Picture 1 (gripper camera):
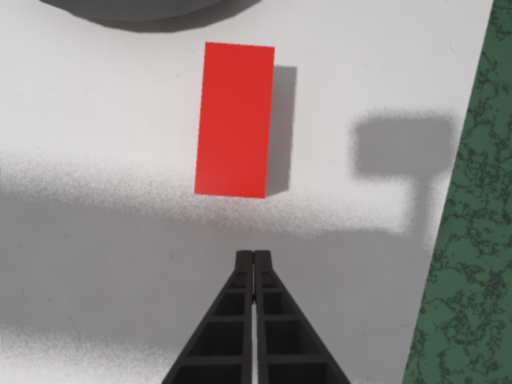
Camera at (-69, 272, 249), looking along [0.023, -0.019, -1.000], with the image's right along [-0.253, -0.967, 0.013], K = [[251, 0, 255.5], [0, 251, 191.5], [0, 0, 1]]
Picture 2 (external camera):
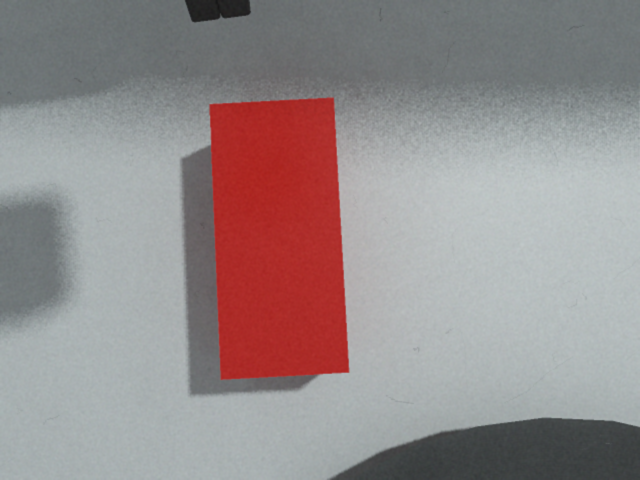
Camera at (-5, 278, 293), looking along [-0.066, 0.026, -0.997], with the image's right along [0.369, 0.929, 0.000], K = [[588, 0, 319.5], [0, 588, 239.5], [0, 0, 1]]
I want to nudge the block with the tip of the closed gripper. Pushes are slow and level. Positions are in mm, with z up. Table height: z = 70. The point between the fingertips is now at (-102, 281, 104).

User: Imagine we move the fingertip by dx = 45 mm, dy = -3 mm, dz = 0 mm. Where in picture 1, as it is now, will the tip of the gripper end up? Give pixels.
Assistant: (239, 182)

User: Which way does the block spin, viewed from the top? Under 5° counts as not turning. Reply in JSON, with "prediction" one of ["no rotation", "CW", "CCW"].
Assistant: {"prediction": "no rotation"}

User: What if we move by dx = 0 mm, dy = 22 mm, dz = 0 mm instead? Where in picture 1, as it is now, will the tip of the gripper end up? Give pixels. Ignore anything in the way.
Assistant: (215, 268)

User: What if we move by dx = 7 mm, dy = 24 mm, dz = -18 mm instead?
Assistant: (213, 250)

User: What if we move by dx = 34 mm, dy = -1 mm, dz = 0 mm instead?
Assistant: (240, 201)

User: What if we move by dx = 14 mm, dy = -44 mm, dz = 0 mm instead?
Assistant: (321, 215)

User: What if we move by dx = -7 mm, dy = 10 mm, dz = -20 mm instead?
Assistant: (241, 265)

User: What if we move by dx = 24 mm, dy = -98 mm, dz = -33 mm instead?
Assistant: (377, 179)

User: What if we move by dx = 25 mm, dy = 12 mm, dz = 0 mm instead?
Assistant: (221, 221)
